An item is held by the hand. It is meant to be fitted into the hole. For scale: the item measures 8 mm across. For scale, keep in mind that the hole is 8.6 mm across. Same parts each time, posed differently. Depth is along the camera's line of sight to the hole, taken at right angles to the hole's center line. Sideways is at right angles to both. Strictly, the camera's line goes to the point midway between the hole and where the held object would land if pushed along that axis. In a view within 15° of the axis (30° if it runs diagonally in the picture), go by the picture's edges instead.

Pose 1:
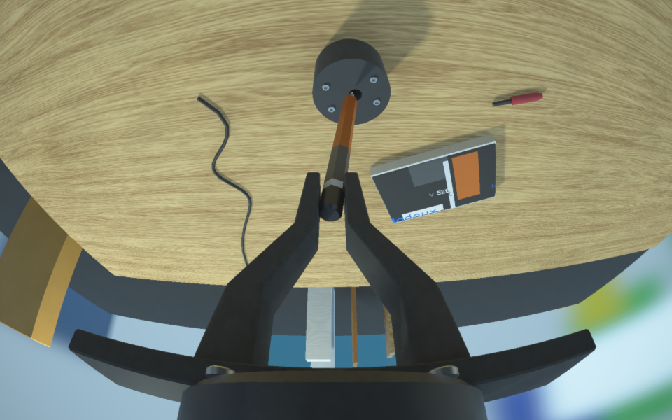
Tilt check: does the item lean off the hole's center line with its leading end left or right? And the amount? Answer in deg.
Right, 6°
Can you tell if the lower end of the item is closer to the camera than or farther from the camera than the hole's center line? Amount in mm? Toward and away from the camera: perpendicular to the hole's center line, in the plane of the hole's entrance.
Closer, 3.6 mm
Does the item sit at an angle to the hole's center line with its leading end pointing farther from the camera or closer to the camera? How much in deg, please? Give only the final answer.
Farther, 10°
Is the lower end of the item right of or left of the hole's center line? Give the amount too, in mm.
Left, 1.9 mm
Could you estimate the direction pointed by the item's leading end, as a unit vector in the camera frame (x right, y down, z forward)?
[0.12, -0.66, 0.74]

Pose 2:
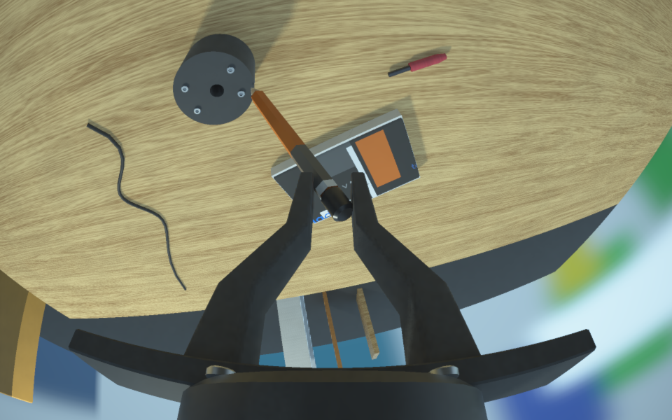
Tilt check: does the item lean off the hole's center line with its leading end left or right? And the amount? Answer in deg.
Left, 16°
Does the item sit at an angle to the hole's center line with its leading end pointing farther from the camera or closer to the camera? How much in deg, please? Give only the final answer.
Farther, 6°
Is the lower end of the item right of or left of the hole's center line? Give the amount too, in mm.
Right, 19.7 mm
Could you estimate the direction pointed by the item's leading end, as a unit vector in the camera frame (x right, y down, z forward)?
[-0.48, -0.66, 0.58]

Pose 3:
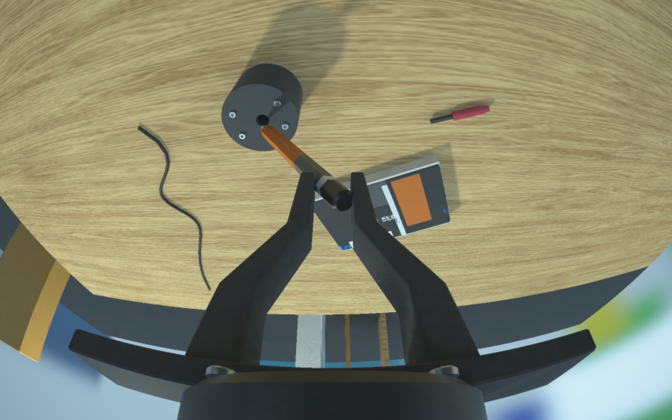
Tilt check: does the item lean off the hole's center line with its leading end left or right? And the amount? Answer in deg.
Left, 17°
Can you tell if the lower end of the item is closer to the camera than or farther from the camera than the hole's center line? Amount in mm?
Farther, 2.8 mm
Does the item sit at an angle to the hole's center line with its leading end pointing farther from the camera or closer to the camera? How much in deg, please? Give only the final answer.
Farther, 26°
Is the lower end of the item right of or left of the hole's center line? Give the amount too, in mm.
Right, 1.0 mm
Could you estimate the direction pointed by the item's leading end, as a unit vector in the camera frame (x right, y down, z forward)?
[-0.44, -0.44, 0.78]

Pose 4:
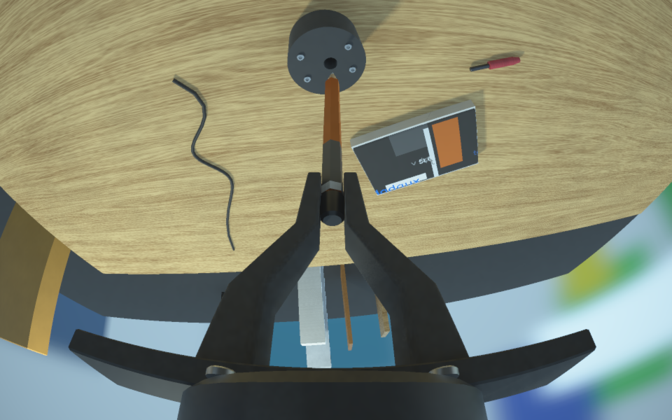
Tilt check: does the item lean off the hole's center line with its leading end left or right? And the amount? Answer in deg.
Right, 4°
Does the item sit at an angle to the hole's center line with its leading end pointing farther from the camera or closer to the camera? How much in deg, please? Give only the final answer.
Farther, 5°
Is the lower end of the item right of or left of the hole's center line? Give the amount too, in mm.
Right, 0.1 mm
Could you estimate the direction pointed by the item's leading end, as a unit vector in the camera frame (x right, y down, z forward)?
[0.00, -0.77, 0.64]

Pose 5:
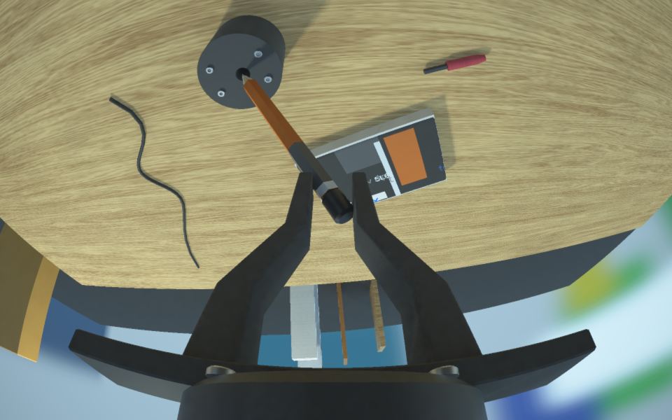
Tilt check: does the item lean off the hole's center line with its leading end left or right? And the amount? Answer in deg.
Left, 25°
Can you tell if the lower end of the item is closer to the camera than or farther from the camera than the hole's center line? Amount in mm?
Closer, 0.1 mm
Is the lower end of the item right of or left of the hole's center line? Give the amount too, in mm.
0.0 mm
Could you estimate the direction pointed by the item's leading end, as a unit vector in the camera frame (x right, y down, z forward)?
[-0.51, -0.71, 0.48]

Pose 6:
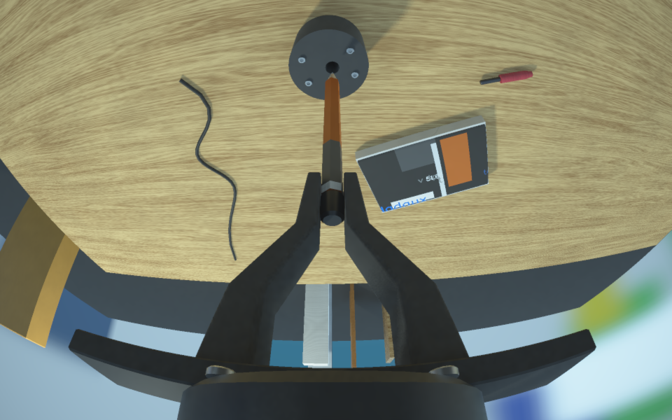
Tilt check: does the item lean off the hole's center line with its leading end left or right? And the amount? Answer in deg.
0°
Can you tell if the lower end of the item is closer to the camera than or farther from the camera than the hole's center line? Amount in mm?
0.0 mm
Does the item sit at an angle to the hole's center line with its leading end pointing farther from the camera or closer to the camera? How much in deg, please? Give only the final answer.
0°
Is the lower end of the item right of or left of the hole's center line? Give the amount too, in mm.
0.0 mm
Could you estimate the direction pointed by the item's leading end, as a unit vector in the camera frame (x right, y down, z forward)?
[0.00, -0.77, 0.64]

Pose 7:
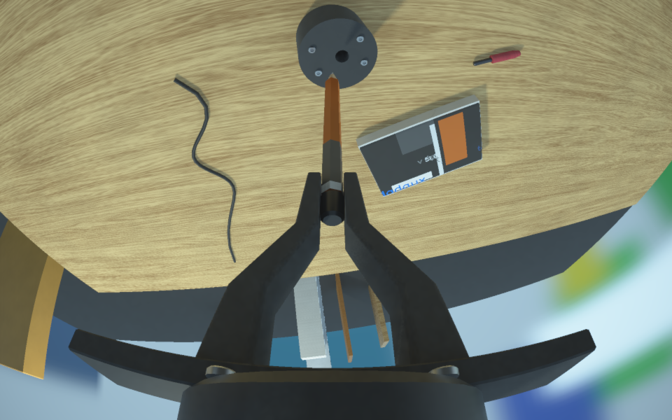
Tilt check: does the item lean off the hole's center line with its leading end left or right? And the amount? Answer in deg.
Right, 7°
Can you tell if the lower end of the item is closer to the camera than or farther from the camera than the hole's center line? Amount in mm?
Farther, 2.9 mm
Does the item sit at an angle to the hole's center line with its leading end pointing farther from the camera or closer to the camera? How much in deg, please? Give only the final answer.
Farther, 4°
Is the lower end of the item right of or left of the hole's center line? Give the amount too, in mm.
Left, 9.0 mm
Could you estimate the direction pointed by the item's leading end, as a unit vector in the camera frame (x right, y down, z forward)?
[0.00, -0.77, 0.64]

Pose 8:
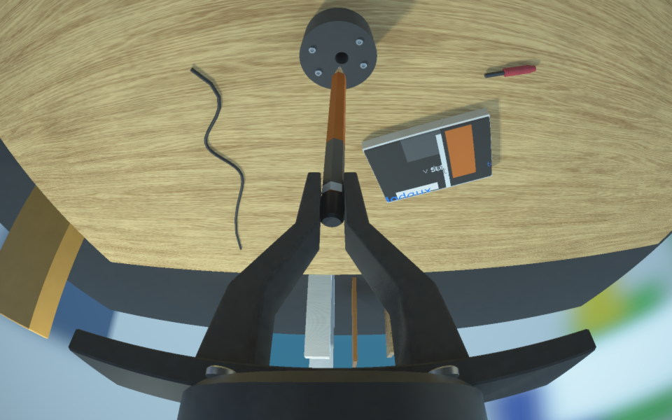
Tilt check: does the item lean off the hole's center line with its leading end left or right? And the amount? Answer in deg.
Right, 2°
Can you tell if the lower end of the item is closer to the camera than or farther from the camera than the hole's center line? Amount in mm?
Closer, 1.7 mm
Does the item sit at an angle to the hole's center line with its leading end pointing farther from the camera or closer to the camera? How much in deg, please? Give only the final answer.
Closer, 2°
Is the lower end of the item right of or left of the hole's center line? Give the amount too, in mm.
Left, 1.3 mm
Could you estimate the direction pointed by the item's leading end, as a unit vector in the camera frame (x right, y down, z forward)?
[0.04, -0.80, 0.60]
